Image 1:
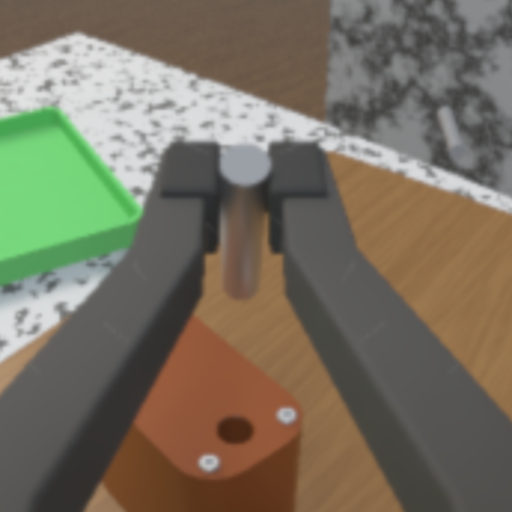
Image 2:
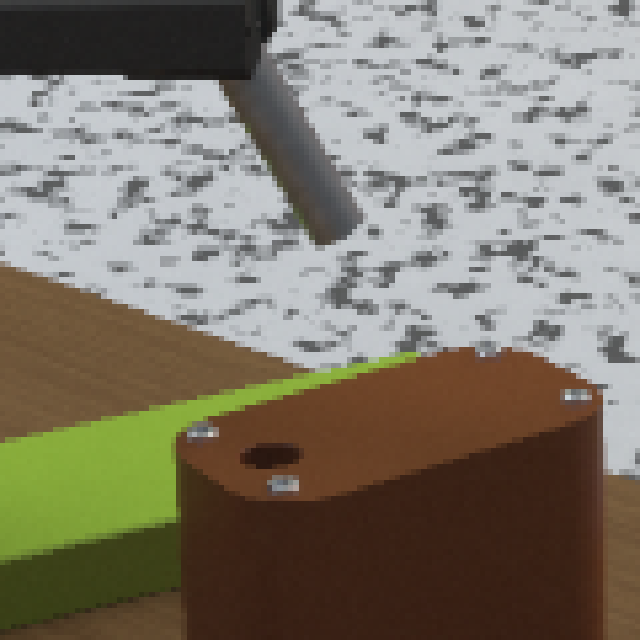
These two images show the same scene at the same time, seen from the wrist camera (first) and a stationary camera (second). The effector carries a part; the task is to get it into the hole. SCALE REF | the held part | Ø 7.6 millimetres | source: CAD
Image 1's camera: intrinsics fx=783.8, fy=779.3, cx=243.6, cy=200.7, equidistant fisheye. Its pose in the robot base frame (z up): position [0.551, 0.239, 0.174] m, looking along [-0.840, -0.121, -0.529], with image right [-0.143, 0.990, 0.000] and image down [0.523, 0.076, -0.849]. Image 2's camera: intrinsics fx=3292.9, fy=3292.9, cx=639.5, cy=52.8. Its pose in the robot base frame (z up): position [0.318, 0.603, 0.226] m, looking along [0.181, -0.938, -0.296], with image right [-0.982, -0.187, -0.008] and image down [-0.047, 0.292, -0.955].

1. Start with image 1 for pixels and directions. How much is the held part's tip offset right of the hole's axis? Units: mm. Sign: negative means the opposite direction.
1
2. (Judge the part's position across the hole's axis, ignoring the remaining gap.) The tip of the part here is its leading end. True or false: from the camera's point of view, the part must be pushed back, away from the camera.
False
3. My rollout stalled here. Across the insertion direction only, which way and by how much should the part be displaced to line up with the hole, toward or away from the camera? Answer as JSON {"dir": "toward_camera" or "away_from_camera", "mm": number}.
{"dir": "toward_camera", "mm": 10}
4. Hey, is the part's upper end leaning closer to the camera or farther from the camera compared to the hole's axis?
closer
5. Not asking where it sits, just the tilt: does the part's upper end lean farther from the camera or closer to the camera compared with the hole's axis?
closer
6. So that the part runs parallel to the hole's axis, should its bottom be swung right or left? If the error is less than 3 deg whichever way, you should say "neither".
neither
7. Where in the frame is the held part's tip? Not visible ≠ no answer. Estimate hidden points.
(240, 282)
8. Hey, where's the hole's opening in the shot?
(235, 429)
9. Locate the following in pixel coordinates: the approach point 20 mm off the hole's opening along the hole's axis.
(234, 362)
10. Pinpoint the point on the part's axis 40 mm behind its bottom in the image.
(244, 172)
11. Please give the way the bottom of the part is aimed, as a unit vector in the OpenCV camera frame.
[-0.02, 0.51, 0.86]
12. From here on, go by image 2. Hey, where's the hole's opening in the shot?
(270, 454)
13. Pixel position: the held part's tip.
(339, 231)
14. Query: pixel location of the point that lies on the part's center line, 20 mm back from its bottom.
(262, 100)
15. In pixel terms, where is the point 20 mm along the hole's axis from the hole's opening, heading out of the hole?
(263, 313)
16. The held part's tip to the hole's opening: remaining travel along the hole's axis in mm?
32 mm
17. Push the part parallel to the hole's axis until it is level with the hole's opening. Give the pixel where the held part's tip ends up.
(348, 459)
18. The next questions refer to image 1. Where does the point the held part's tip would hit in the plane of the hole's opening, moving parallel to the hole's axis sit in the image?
(241, 394)
